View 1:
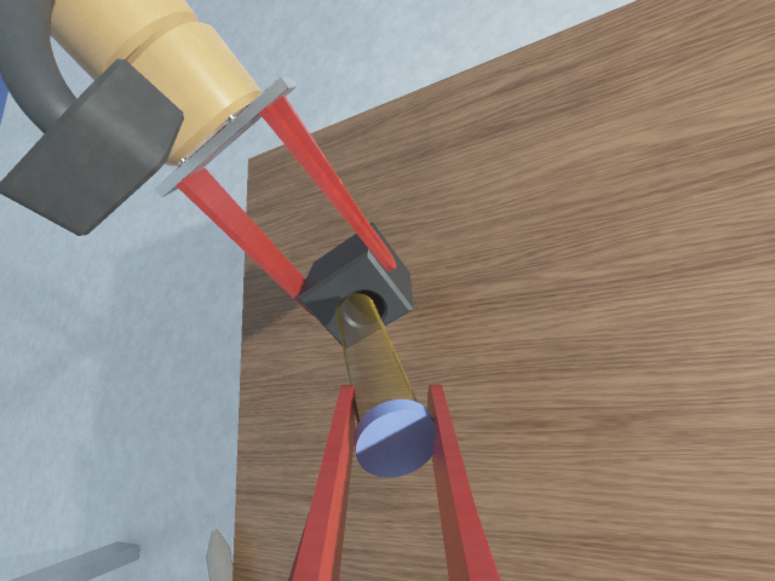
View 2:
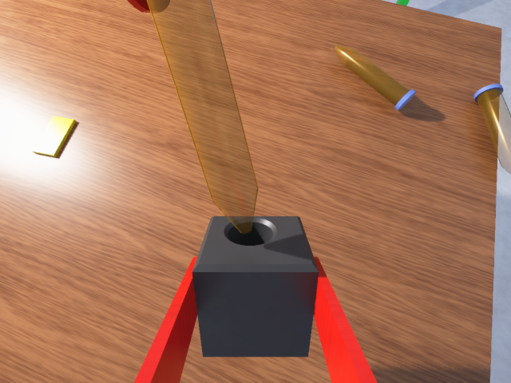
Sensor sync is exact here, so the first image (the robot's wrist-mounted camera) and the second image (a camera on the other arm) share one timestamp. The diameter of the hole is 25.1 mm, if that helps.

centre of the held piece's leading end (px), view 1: (351, 298)
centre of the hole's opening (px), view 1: (364, 309)
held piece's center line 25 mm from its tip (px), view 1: (357, 316)
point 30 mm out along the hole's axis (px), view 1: (361, 336)
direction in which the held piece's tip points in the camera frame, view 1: [-0.21, -0.36, 0.91]
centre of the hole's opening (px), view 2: (250, 230)
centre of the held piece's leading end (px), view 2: (245, 230)
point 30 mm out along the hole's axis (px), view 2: (250, 178)
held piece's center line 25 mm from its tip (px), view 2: (231, 182)
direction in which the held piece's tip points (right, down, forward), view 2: [0.23, 0.91, 0.33]
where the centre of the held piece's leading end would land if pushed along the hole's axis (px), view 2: (246, 246)
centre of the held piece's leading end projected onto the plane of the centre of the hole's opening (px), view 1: (352, 291)
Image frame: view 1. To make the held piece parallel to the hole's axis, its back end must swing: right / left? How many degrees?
left, 12°
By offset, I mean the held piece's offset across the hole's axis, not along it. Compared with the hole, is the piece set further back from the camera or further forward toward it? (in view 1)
Further forward
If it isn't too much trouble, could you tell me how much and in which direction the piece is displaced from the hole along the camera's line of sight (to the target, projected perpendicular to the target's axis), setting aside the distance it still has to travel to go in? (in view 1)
11.8 mm toward the camera
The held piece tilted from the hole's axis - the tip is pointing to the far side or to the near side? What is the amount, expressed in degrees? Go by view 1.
far side, 8°
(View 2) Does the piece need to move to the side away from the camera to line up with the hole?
Yes
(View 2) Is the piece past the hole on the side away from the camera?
No
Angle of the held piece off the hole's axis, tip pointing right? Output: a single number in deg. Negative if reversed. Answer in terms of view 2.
+13
